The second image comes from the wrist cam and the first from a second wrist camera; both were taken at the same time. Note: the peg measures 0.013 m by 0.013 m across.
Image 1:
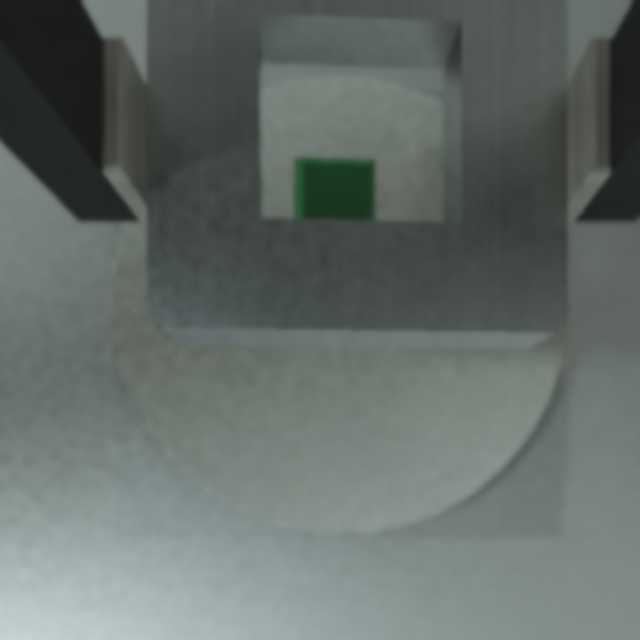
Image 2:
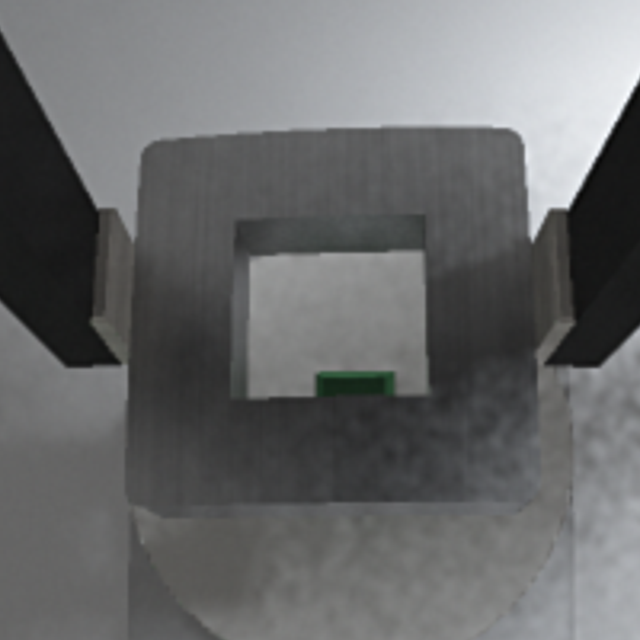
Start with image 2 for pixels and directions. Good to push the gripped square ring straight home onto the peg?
Yes. It's lined up and straight, so guide it straight on.

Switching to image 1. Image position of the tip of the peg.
(335, 195)

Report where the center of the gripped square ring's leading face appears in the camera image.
(353, 157)

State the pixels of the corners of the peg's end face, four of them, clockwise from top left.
(303, 162), (367, 164), (367, 228), (303, 226)

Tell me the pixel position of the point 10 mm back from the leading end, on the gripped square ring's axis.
(359, 127)

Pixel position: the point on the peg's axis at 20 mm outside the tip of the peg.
(342, 148)

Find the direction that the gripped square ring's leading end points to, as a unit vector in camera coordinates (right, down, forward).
[-0.07, 0.00, 1.00]

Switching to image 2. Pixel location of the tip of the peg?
(354, 407)

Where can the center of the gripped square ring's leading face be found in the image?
(336, 333)

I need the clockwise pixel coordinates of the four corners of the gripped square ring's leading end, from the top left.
(163, 181), (513, 170), (528, 516), (150, 519)

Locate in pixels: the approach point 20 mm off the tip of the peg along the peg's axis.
(347, 373)

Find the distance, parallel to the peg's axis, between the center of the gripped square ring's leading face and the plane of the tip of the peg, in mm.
27 mm

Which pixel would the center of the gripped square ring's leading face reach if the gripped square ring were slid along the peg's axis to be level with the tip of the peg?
(348, 385)

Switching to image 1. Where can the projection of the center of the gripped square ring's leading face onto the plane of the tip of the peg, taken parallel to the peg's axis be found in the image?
(341, 219)
